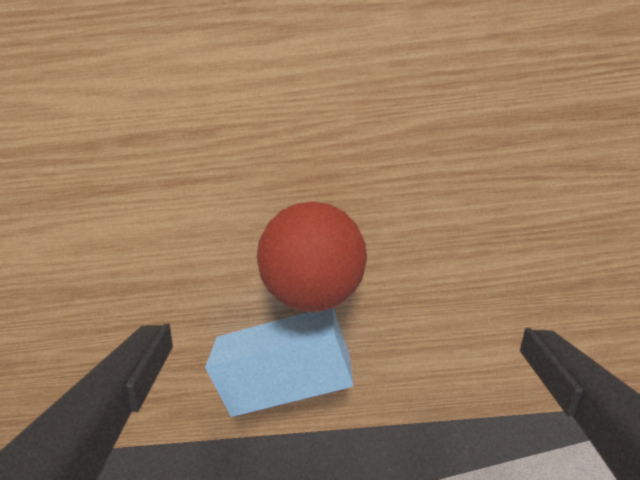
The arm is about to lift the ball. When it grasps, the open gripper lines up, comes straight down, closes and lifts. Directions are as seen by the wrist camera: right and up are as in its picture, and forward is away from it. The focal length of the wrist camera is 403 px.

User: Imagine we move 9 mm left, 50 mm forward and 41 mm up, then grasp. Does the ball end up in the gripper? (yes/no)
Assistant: no

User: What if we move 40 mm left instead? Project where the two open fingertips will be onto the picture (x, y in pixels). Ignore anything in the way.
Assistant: (36, 334) and (387, 338)
